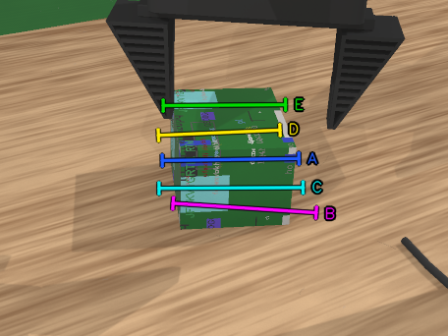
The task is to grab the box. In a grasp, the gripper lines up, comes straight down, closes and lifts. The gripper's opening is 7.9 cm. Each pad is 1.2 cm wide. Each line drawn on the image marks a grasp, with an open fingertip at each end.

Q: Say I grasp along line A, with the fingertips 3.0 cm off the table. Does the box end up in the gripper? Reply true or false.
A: true
